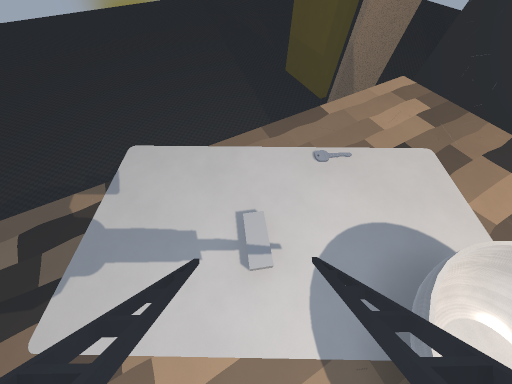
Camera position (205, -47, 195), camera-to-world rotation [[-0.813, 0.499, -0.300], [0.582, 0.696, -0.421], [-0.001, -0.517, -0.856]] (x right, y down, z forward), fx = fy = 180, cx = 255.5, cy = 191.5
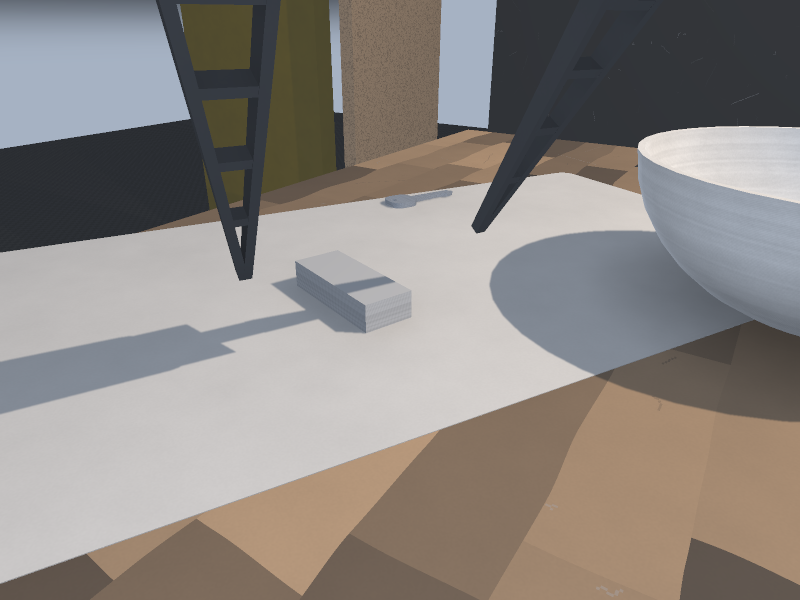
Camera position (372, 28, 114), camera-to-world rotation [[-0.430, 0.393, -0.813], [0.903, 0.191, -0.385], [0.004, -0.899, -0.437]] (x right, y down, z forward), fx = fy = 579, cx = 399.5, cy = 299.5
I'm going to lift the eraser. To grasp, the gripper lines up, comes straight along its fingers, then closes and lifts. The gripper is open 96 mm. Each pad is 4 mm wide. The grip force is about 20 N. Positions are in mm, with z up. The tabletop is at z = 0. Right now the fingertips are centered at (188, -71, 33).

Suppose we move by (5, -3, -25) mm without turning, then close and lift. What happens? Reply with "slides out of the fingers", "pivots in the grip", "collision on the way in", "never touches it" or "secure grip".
secure grip
